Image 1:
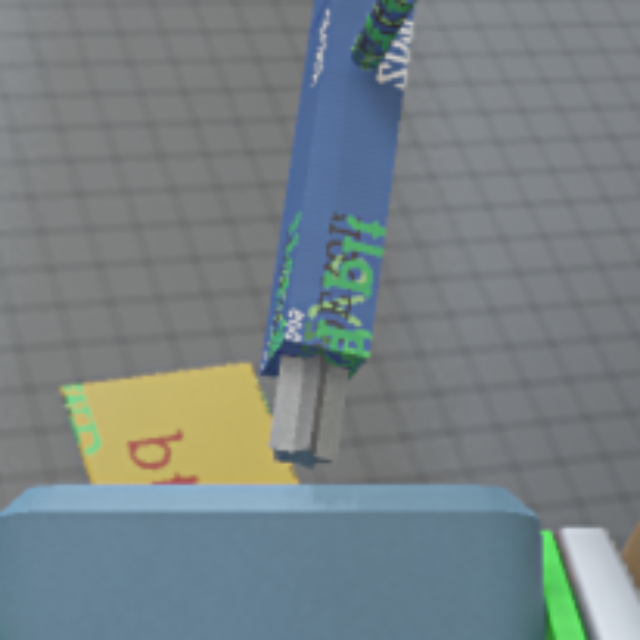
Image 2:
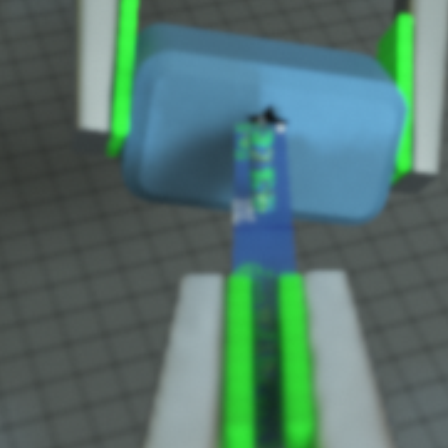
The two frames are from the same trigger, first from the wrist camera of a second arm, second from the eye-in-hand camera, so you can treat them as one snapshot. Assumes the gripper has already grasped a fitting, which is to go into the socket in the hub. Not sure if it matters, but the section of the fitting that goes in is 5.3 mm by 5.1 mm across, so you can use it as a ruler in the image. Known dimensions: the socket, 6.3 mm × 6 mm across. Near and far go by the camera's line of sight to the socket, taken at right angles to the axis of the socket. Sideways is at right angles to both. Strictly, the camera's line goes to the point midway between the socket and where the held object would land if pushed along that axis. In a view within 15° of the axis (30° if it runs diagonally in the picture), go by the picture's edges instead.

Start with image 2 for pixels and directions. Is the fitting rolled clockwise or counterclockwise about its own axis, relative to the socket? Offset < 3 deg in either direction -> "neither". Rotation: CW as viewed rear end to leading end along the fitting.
counterclockwise
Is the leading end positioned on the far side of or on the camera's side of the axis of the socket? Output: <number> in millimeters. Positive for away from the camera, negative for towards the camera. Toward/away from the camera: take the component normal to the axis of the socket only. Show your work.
Image 2: leading end at (260, 132), socket at (266, 125)
Image 1: leading end at (300, 458), socket at (280, 501)
Let g be the gap along the axis, d the offset away from image 2's camera, and s the offset to the right in image 2
s ≈ -1.2 mm
In image 2 it looks 0.5 mm out along the axis: 0.38 g + 0.92 d + 0.01 s = 0.5
In image 1 it looks 3.3 mm out along the axis: 0.98 g - 0.17 d + 0.12 s = 3.3
Solving: g = 3.4 mm, d = -0.8 mm
=> -0.8
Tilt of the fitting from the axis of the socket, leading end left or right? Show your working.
Leading end at (260, 132)
50 mm back along its center line: (265, 321)
If it were straight, that would be at (336, 302)
The difference has a component of 71.9 px left
At about 9.63 px/mm, that's 71.9 / 9.63 = 7.5 mm
Its rear end leans asin(7.5 / 50) = 9° that way, so its leading end points right
=> right
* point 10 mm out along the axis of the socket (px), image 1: (280, 373)
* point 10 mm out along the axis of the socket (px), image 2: (278, 151)
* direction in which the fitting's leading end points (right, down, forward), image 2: [-0.03, -0.51, 0.86]
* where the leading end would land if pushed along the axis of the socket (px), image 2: (256, 123)
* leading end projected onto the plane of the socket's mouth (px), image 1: (300, 501)
